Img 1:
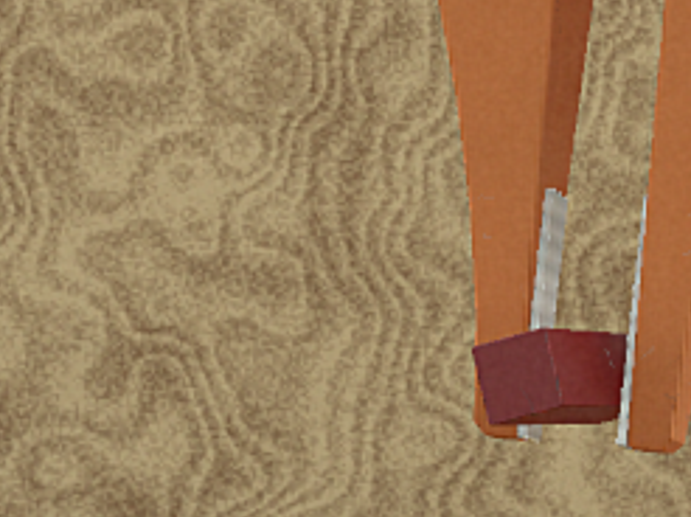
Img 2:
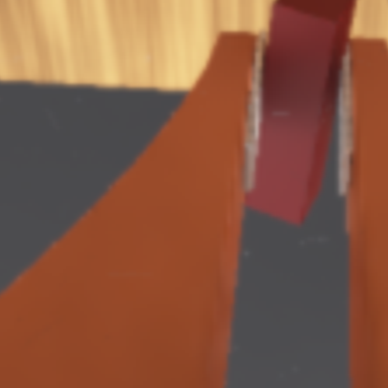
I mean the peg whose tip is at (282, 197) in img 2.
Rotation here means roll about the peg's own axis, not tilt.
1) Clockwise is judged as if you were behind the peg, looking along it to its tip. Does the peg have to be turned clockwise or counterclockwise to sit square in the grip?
counterclockwise
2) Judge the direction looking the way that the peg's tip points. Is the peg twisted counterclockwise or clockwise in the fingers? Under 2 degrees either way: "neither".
clockwise
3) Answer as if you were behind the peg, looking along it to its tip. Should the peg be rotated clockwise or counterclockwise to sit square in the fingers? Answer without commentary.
counterclockwise
